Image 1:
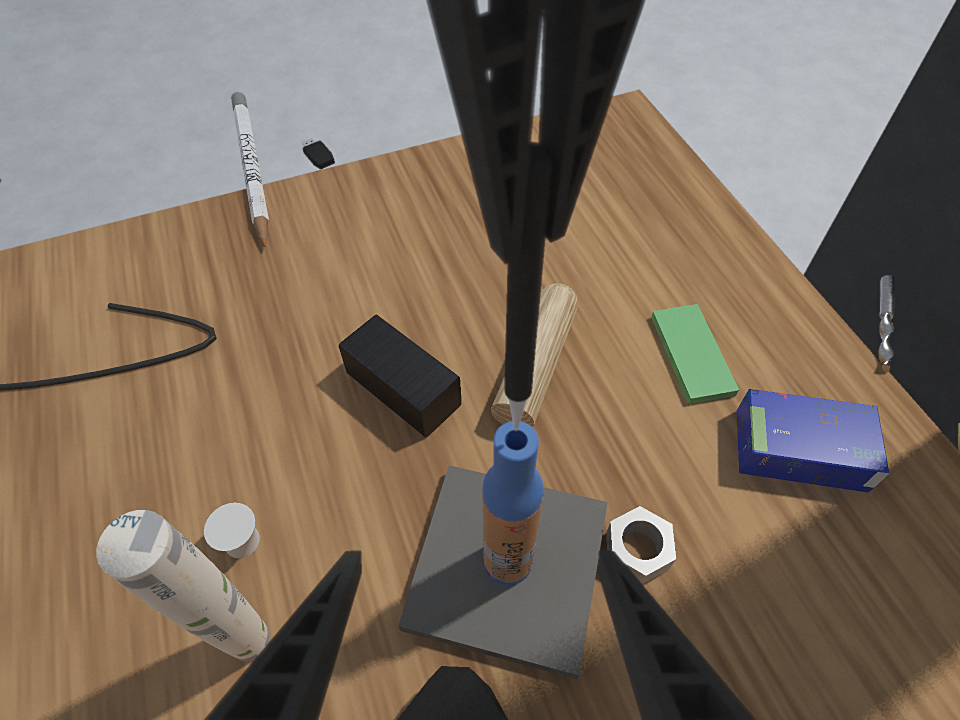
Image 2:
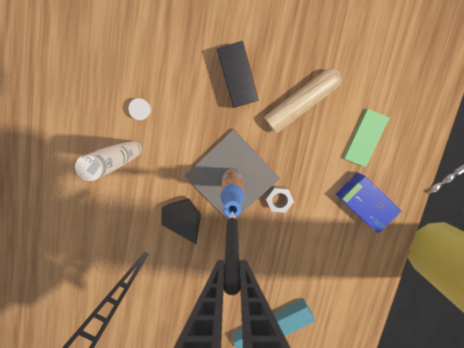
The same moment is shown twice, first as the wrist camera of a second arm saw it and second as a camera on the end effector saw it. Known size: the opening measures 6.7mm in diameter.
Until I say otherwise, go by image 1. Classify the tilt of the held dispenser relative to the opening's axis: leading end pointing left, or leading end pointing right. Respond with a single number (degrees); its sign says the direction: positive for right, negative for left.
0.2
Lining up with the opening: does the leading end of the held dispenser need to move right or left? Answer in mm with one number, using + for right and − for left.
0
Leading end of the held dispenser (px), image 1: (515, 429)
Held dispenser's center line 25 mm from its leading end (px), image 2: (232, 225)
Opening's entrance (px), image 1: (516, 439)
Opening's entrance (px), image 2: (232, 209)
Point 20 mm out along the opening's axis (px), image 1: (518, 404)
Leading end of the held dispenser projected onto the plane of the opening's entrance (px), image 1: (515, 439)
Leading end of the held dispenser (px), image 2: (232, 212)
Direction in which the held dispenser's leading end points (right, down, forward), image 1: [0.02, 0.57, 0.82]
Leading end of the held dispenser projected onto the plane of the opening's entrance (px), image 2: (232, 209)
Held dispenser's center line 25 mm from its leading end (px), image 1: (518, 380)
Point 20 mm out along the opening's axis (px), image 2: (232, 219)
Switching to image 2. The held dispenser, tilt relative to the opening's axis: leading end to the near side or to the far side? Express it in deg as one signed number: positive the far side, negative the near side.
0.1
